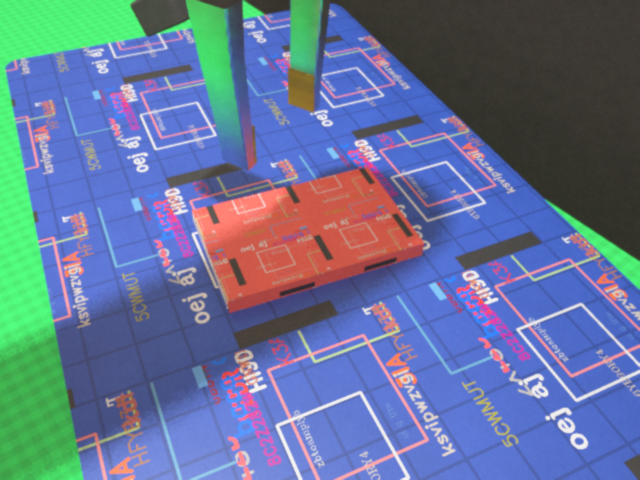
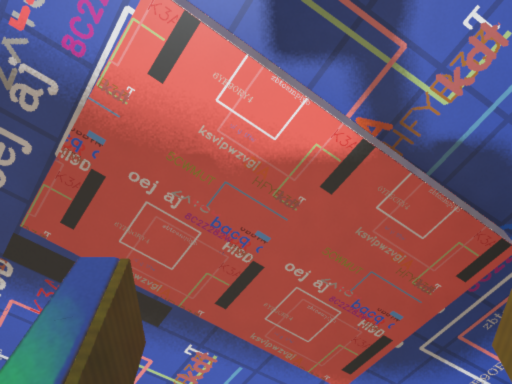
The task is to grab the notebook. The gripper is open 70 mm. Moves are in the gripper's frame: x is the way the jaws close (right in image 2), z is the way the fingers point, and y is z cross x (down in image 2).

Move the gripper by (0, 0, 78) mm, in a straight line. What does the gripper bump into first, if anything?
The notebook

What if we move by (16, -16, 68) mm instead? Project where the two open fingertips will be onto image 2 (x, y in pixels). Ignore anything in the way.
(237, 106) and (469, 105)

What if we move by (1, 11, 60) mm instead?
(194, 193) and (414, 193)

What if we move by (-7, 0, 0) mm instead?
(104, 301) and (468, 303)
